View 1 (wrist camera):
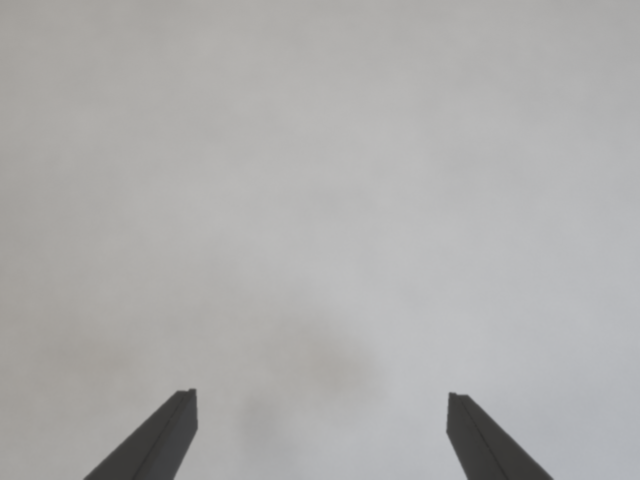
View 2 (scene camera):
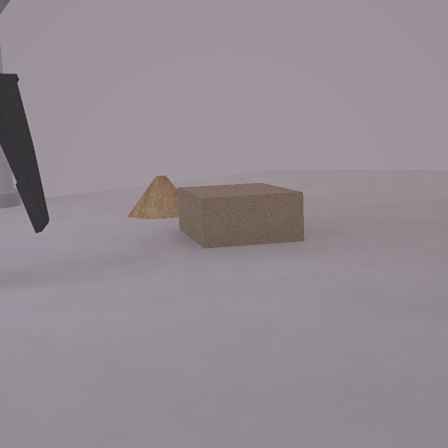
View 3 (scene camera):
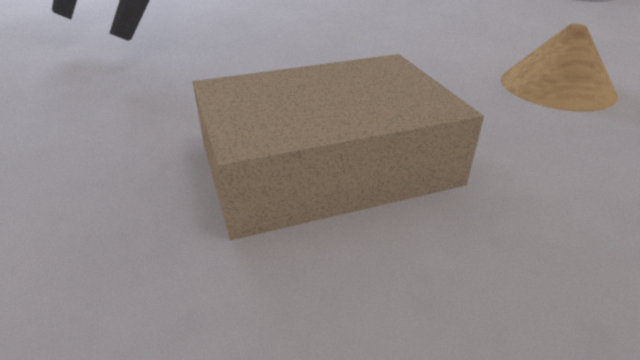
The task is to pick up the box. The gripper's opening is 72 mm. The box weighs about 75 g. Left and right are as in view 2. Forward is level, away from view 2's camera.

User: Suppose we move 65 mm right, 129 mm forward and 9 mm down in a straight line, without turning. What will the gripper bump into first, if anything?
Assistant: Nothing
